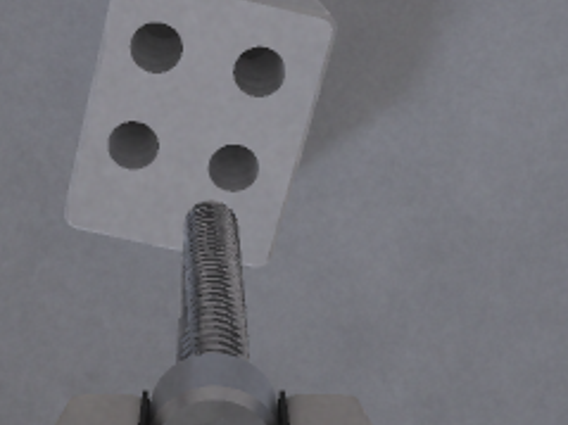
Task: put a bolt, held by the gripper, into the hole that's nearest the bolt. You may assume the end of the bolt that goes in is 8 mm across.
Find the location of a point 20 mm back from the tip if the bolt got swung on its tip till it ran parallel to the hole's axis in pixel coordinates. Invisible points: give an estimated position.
(212, 298)

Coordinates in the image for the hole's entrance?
(233, 168)

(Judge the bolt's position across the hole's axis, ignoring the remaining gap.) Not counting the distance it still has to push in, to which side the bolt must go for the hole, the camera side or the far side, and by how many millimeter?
To the far side, 4.1 mm.

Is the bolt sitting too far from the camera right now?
No

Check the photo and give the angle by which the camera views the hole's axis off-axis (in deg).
22

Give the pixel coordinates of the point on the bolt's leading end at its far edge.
(212, 247)

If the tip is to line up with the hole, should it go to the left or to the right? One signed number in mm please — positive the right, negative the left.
4.3

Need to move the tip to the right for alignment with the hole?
Yes

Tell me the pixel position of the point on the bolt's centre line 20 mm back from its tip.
(212, 298)

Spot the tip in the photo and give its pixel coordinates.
(210, 223)

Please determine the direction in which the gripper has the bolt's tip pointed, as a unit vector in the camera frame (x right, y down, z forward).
[-0.01, -0.23, 0.97]

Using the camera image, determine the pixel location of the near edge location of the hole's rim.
(232, 144)

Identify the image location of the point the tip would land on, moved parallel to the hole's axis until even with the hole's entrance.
(208, 149)

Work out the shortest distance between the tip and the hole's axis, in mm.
5.9
